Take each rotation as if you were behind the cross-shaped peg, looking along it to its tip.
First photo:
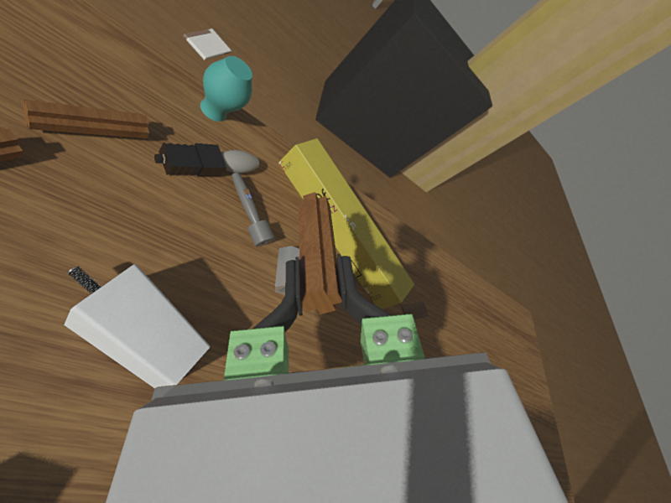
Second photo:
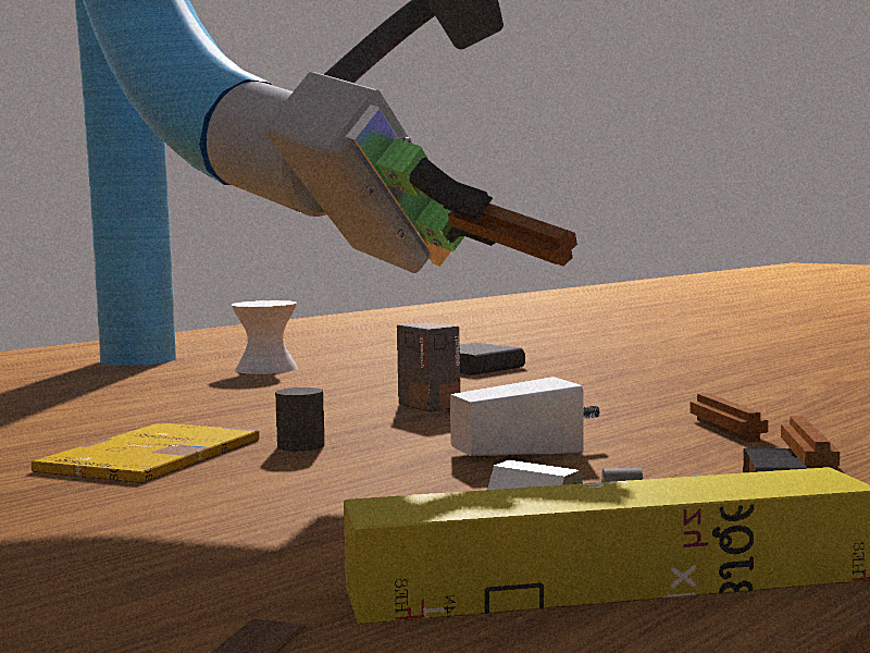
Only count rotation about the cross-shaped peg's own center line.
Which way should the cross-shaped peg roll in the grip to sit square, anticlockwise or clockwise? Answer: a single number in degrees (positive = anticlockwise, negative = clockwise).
-16.5

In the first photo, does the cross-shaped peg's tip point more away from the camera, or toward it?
away

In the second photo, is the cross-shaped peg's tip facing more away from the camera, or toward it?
toward
